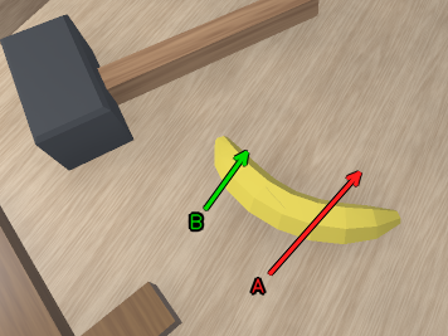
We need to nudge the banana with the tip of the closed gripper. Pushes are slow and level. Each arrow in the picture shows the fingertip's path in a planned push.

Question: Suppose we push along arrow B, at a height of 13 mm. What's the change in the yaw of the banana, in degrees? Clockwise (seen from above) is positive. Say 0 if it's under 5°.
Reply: 27
